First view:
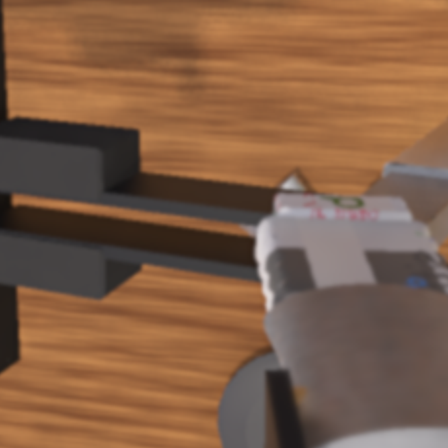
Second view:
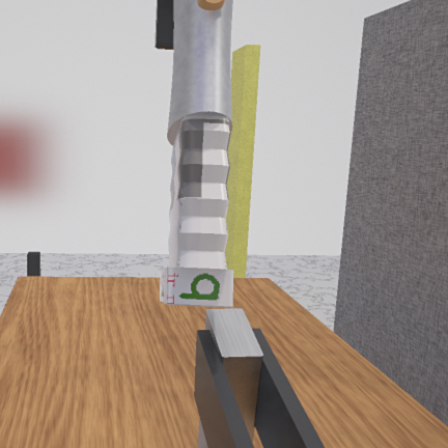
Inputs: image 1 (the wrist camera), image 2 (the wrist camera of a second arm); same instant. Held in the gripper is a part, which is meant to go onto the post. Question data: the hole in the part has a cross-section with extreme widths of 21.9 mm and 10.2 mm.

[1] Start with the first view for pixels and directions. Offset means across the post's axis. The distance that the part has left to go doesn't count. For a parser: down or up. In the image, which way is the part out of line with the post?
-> up
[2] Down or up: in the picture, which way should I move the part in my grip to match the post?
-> down
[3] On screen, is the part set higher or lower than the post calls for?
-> higher
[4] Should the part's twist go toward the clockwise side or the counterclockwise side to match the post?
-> counterclockwise
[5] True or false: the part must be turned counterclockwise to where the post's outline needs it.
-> True
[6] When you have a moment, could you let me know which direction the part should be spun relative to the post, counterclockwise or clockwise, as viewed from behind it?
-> Counterclockwise
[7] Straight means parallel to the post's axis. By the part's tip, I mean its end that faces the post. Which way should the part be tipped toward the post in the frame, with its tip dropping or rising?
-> dropping
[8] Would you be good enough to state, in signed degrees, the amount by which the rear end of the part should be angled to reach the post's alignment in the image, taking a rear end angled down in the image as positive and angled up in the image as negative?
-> -4.3°
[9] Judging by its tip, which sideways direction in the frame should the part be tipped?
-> Right
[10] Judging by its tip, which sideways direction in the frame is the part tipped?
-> Left
